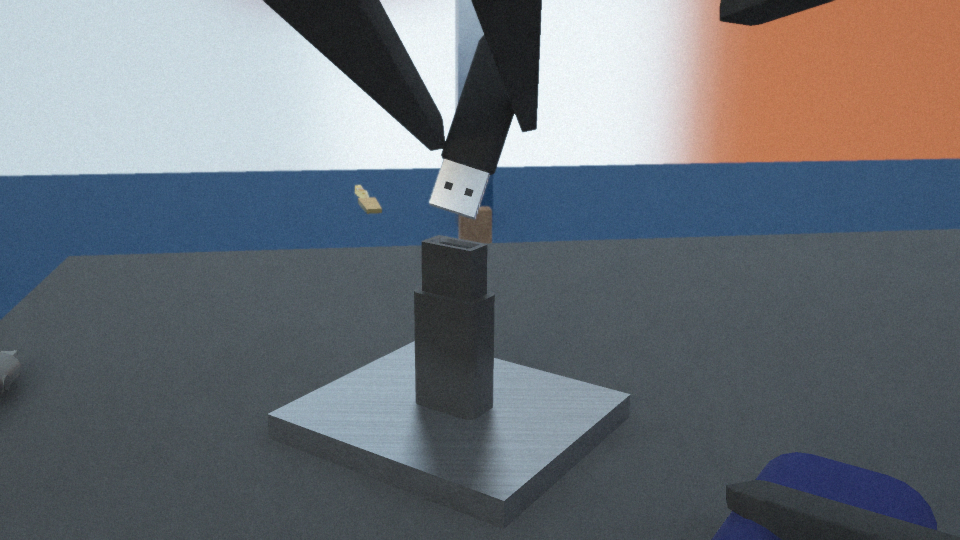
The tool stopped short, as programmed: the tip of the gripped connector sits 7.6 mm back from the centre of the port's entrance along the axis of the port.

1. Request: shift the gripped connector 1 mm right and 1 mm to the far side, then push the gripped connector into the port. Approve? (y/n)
No. That move goes the wrong way. Tilt the gripped connector's tail end 18° left and 18° to the near side, pivoting on its tip. Roll it 29° clockwise, as seen from its tail end. Move the gripped connector 1 mm right and 1 mm to the near side. Then slide it straight in.
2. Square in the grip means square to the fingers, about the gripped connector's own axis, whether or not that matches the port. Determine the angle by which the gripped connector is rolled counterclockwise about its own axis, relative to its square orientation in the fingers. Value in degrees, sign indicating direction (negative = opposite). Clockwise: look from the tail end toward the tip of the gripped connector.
10
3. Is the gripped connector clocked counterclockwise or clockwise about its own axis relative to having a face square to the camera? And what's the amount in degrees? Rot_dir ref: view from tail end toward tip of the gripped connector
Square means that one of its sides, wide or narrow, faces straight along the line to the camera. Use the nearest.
5° clockwise
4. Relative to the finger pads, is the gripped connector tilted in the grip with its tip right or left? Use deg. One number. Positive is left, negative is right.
28
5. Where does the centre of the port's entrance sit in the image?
[454, 242]
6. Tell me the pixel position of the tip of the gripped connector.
[451, 211]
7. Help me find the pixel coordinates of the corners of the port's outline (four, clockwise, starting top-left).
[428, 241], [440, 236], [480, 244], [469, 248]
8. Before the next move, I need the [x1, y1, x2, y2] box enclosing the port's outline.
[428, 236, 480, 248]
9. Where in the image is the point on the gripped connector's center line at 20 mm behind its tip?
[477, 136]
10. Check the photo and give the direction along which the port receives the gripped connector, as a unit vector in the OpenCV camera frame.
[-0.01, 0.96, 0.28]
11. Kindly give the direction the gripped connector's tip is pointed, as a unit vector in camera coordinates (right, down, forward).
[-0.31, 0.95, -0.03]
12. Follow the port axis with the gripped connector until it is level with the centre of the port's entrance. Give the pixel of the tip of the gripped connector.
[451, 241]
